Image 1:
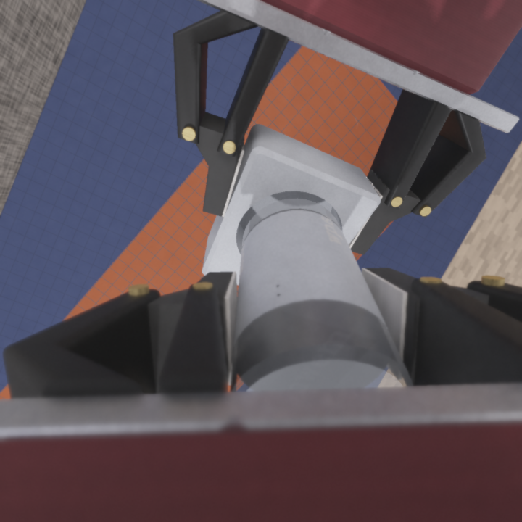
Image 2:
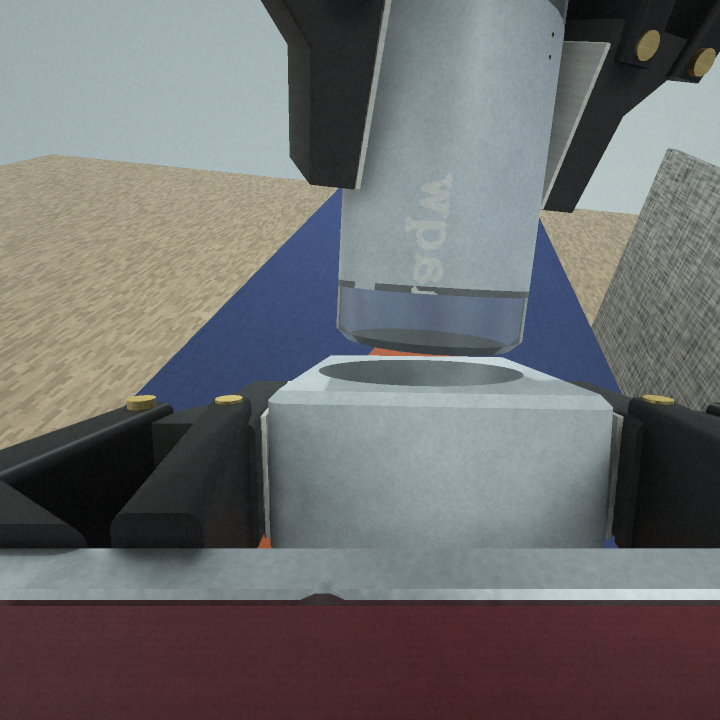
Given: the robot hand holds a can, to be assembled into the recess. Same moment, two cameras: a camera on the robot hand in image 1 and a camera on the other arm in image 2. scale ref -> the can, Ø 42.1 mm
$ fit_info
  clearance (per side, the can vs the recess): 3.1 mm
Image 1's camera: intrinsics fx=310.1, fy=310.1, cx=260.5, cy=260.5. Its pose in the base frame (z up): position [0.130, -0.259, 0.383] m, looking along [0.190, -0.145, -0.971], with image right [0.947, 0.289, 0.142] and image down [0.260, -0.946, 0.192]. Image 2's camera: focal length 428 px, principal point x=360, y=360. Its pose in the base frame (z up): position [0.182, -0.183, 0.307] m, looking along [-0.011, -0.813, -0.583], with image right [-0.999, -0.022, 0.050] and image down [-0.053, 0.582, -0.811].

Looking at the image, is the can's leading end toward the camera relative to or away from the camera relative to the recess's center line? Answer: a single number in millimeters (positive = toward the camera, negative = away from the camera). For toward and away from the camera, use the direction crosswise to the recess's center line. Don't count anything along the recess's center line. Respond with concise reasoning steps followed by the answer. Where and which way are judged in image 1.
Image 1: leading end at x=291, y=242, recess at x=289, y=239
Image 2: leading end at x=425, y=339, recess at x=418, y=370
Let g be the gap along the axis, d the offset away from image 1's camera, and s the offset to the right in image 1
s ≈ 0.7 mm
In image 1 it looks 1.6 mm out along the axis: 0.6 g + 0.8 d = 1.6
In image 2 it looks 7.1 mm out along the axis: 0.99 g + 0.1 d - 0.08 s = 7.1
Solving: g = 7.6 mm, d = -3.7 mm
Answer: 3.7
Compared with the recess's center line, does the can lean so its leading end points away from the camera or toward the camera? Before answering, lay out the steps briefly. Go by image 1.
If it were straight, the can would be seen about 38° from end-on
It's seen about 31° from end-on
Its back end leans 38 - 31 = 7° toward the camera, so its leading end points away from the camera
Answer: Away
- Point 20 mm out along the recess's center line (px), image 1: x=293, y=268
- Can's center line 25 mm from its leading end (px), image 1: x=297, y=277
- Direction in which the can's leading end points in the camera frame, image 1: [-0.01, -0.56, 0.83]
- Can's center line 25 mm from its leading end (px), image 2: x=435, y=228
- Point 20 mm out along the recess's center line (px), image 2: x=419, y=287
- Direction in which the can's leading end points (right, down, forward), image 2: [-0.06, 0.98, 0.20]
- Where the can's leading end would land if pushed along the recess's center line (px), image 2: x=425, y=371
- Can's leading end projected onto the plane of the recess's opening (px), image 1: x=289, y=232
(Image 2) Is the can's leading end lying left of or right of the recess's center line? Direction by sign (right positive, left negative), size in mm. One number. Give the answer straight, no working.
1.7
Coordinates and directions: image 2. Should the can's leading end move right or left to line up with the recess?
Left
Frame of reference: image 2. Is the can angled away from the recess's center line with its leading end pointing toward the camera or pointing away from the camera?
Away
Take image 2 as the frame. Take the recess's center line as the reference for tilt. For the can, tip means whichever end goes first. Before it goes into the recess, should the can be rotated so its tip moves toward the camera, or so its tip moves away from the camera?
It should be rotated so its tip moves toward the camera.
